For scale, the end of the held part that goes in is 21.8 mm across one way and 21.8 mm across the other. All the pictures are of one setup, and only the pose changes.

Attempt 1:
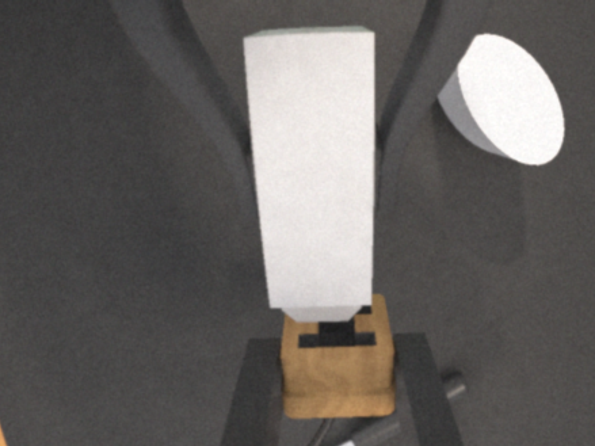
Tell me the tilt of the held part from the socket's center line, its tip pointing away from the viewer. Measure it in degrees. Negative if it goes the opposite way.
1

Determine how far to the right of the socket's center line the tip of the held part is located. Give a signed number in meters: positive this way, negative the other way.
-0.004

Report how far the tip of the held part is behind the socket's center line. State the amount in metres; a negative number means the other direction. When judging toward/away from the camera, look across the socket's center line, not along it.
0.001

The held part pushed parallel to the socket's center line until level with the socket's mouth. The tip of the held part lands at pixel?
x=323, y=321

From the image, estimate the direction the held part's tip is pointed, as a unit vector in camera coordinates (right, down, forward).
[0.02, 0.79, 0.61]

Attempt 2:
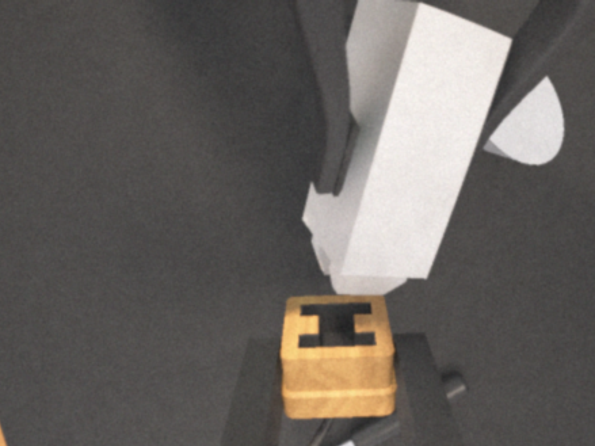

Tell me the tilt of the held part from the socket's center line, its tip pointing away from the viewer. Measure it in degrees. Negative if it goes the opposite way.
-2

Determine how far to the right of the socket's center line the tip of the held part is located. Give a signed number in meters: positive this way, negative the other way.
0.005

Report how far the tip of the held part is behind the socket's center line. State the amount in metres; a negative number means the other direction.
0.004

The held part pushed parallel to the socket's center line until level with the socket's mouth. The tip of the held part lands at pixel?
x=351, y=315

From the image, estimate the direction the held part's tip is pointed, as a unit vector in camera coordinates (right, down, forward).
[-0.24, 0.80, 0.55]

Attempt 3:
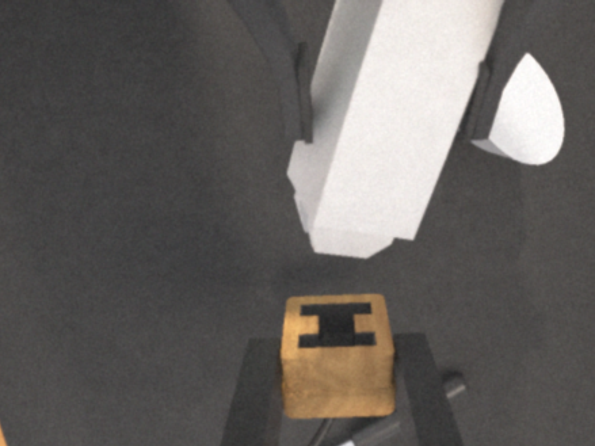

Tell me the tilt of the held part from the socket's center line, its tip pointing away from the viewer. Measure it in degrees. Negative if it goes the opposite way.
0

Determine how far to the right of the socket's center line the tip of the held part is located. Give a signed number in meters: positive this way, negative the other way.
0.000

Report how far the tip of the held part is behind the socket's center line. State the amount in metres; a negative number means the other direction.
0.000

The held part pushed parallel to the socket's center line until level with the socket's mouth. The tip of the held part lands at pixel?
x=336, y=323

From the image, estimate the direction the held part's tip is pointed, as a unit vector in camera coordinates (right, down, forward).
[-0.28, 0.78, 0.57]

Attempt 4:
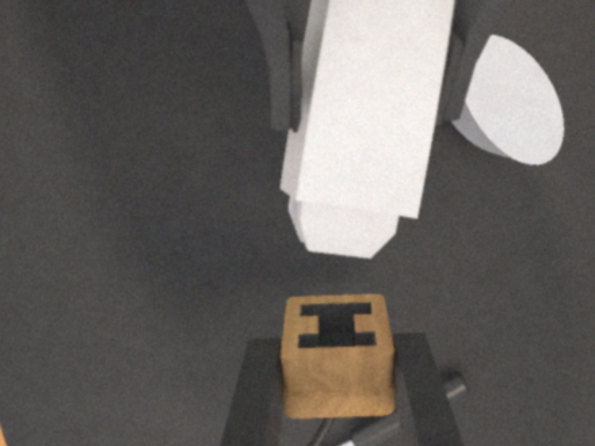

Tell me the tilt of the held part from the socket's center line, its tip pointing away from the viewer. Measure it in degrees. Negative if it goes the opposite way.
-17

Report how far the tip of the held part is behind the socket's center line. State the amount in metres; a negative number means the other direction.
-0.015

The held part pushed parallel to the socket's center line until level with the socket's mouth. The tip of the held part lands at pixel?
x=337, y=354

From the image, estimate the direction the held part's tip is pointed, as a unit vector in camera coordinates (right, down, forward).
[-0.16, 0.93, 0.32]

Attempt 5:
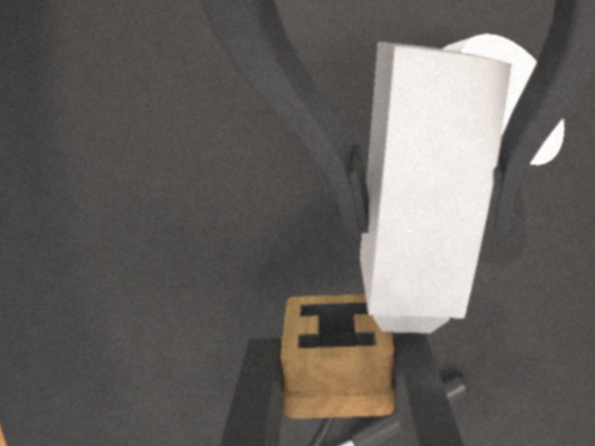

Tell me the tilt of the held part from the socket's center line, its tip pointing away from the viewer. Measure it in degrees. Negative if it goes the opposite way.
-2

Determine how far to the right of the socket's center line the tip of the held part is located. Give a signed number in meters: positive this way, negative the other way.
0.020

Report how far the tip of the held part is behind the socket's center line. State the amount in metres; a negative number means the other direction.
0.002

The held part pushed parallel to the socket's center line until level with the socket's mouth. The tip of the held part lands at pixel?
x=402, y=320

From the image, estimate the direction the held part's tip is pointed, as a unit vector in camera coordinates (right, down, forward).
[-0.05, 0.82, 0.58]

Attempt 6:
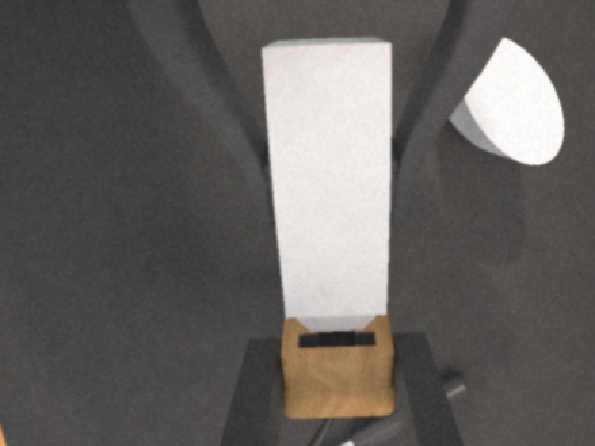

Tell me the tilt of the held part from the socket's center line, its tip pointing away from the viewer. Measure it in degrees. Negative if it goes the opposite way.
0

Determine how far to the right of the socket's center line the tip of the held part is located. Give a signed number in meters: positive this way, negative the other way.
0.000

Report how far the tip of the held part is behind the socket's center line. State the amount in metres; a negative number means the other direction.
0.000

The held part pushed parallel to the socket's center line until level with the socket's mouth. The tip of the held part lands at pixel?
x=336, y=323

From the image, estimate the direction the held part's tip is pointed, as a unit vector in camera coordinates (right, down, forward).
[0.03, 0.80, 0.59]

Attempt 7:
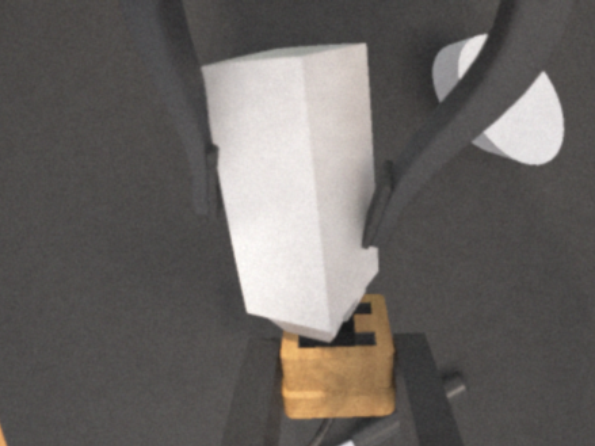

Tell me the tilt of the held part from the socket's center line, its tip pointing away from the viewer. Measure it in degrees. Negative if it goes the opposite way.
0

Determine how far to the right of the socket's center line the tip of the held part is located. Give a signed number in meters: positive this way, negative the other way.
-0.005

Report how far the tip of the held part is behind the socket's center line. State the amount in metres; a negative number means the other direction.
0.000

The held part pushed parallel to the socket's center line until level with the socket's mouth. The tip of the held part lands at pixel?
x=319, y=324

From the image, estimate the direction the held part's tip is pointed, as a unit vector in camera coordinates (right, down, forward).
[0.08, 0.80, 0.59]
